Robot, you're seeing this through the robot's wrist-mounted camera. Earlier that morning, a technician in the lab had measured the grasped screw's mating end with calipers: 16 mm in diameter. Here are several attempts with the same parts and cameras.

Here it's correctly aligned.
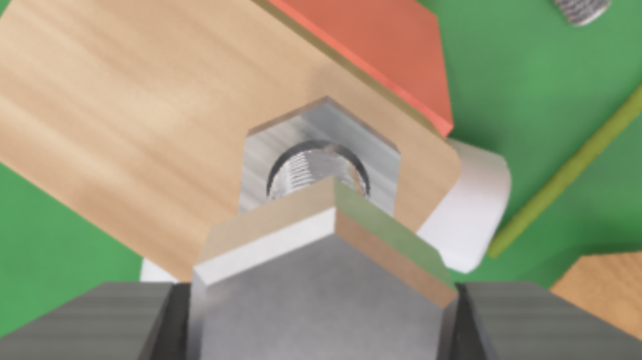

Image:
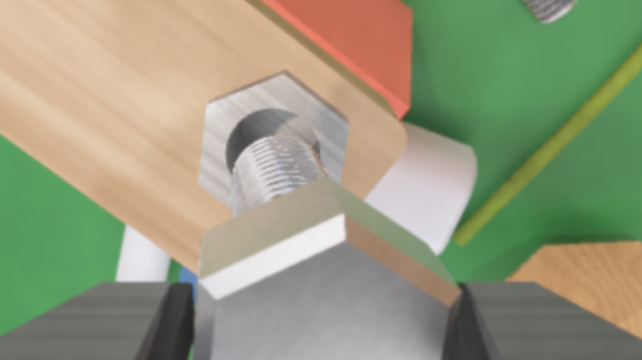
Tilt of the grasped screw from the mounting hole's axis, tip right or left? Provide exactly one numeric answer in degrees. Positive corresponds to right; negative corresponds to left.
-8
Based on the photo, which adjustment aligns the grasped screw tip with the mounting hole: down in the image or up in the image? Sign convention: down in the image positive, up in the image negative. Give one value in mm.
-0.8
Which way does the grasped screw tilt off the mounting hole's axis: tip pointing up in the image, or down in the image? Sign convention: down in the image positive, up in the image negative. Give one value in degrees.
-3
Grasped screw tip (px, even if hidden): [278, 179]
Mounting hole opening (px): [272, 155]
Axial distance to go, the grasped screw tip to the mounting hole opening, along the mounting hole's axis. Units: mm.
Can't tell exactly when looking along the axis: roughly 3 to 17 mm. A look from the side would settle it.

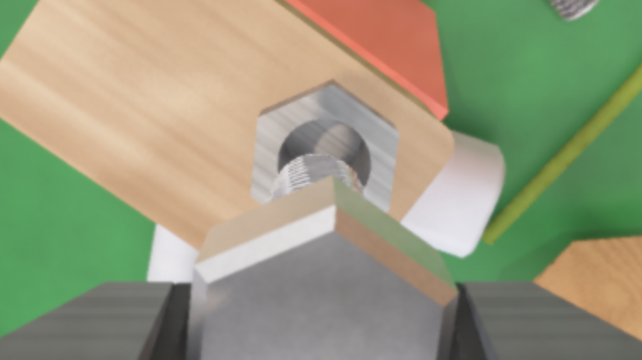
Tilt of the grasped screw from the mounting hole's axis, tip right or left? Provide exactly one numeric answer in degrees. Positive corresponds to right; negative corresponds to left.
0
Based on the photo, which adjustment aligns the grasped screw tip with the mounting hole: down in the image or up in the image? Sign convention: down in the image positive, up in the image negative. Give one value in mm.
-2.0
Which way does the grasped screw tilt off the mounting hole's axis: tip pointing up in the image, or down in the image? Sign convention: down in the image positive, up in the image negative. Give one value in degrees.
1
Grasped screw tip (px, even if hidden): [317, 198]
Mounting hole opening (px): [324, 164]
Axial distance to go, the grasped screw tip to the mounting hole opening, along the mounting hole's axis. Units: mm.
Can't tell exactly when looking along the axis: roughly 3 to 18 mm. A look from the side would settle it.

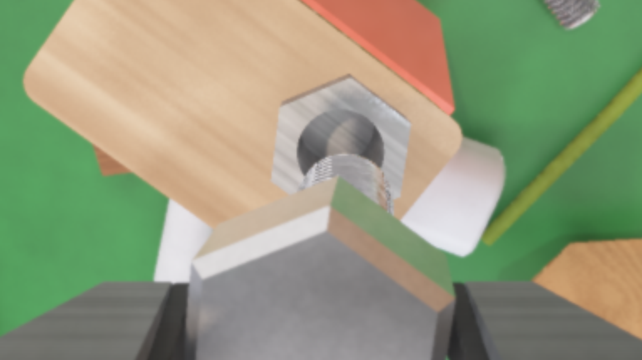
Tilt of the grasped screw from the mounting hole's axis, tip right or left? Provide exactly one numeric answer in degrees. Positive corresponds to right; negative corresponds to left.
6
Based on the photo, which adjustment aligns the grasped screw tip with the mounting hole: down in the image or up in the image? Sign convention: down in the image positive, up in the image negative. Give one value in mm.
-2.3
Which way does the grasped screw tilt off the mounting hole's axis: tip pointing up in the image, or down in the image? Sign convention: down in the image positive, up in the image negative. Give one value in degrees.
0
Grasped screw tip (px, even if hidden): [346, 197]
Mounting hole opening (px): [340, 152]
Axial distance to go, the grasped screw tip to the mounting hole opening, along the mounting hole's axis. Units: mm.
Can't tell exactly when looking along the axis: roughly 13 to 28 mm. A look from the side would settle it.

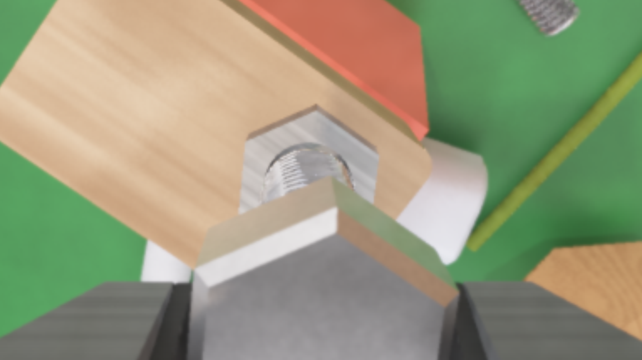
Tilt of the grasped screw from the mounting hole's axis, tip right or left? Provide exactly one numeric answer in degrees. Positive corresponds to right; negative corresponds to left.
-1
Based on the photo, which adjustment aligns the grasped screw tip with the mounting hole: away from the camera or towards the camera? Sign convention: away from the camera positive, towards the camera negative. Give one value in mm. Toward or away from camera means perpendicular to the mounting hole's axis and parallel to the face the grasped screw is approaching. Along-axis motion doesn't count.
4.8
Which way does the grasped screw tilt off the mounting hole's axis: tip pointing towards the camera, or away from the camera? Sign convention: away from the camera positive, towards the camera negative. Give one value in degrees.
0
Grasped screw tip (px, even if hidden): [308, 193]
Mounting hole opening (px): [308, 186]
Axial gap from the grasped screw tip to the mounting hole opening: 21.3 mm

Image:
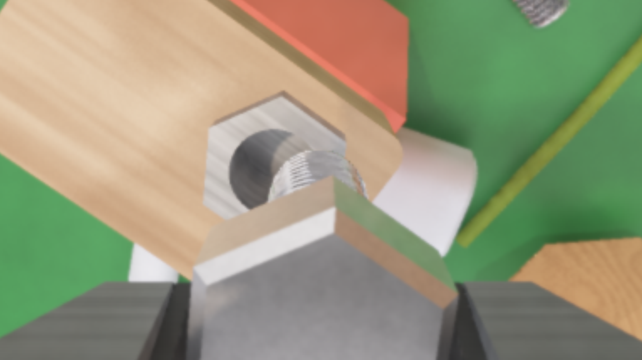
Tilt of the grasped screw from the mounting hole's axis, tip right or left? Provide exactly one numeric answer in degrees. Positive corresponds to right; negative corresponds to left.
0
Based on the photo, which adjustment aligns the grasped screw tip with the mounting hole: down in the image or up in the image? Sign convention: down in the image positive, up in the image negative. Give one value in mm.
1.5
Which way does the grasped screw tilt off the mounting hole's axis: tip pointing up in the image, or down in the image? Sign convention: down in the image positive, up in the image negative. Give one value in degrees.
0
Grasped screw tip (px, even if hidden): [318, 193]
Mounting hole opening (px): [274, 173]
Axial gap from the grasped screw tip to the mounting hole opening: 18.5 mm

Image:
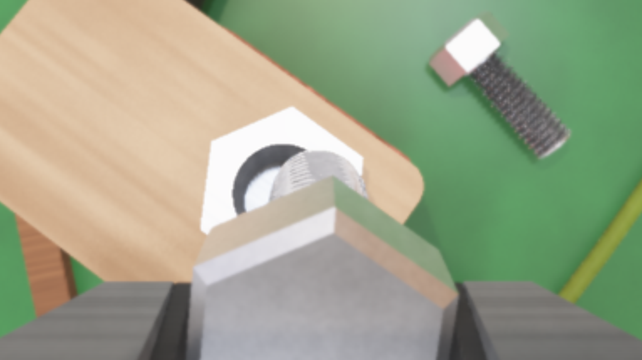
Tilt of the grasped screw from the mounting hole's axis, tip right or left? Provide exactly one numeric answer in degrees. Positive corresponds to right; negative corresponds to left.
1
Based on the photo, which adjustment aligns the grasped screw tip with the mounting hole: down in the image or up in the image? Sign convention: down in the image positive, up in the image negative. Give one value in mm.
-0.3
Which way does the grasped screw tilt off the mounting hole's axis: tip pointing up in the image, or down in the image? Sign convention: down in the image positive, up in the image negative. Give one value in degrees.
-20
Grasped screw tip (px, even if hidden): [318, 193]
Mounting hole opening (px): [282, 193]
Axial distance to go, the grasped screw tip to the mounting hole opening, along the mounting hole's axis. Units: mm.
Can't tell exactly when looking along the axis: roughly 0 to 7 mm. A look from the side would settle it.

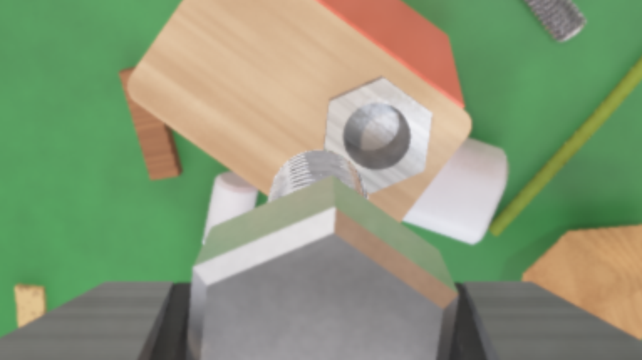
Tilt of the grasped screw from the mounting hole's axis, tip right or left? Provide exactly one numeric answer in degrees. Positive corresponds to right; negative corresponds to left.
0
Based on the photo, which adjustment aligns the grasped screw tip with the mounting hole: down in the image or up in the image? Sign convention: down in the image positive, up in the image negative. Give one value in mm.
0.9
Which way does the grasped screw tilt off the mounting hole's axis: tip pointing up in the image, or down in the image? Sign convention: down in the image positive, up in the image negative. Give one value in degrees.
-3
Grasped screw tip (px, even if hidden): [318, 193]
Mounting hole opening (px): [377, 136]
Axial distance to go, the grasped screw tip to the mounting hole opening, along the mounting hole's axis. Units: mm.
Can't tell exactly when looking along the axis: roughly 50 to 69 mm. A look from the side would settle it.
